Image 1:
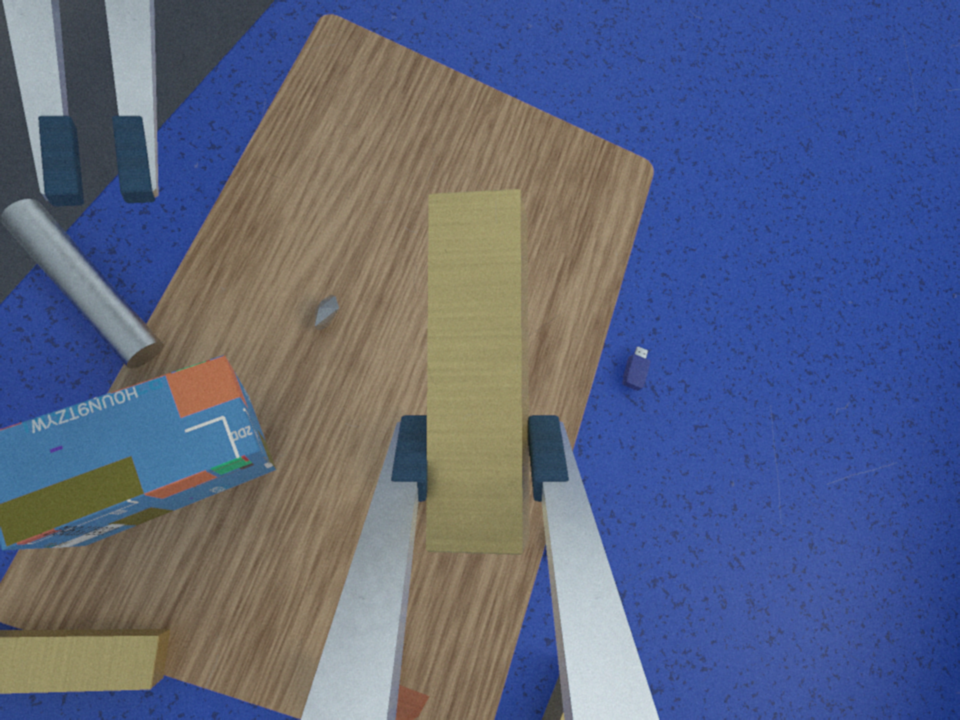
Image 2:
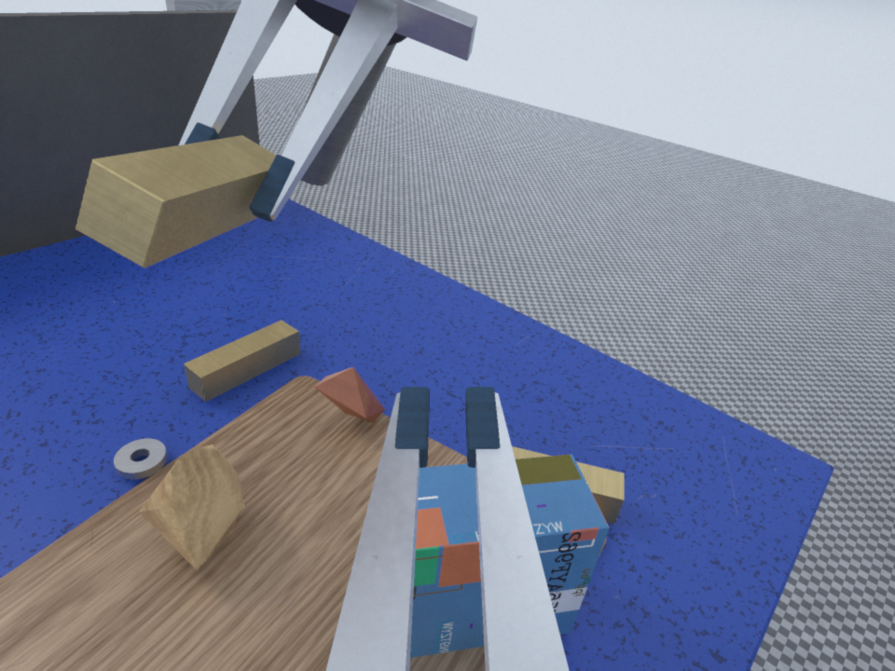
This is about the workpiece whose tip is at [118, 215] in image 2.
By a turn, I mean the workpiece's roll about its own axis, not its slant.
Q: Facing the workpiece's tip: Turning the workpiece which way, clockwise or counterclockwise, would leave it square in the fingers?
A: Counterclockwise

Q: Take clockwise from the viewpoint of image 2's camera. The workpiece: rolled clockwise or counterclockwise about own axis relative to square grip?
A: Clockwise

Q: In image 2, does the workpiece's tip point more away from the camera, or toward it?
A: Toward
